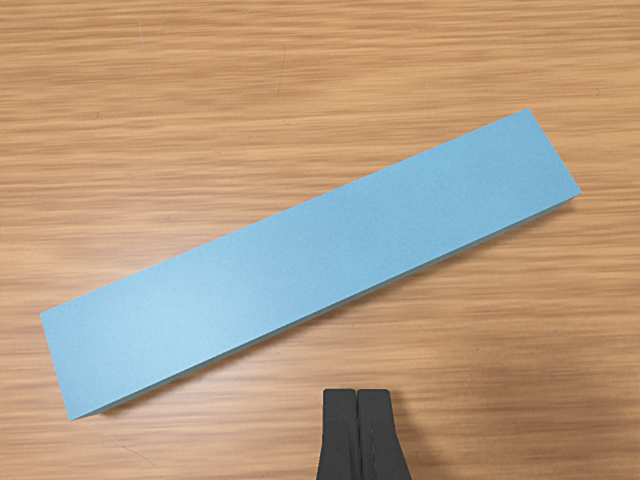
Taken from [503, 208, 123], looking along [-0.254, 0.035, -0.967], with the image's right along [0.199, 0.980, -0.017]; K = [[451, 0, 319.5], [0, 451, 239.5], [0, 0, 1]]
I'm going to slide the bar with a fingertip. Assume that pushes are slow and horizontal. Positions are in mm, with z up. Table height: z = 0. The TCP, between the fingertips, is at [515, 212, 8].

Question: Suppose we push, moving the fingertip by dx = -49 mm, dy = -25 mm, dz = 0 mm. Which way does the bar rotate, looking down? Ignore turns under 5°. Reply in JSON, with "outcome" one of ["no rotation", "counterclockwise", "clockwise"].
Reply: {"outcome": "clockwise"}

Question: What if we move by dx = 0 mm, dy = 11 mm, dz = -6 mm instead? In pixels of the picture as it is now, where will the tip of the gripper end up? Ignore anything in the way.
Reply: [395, 396]
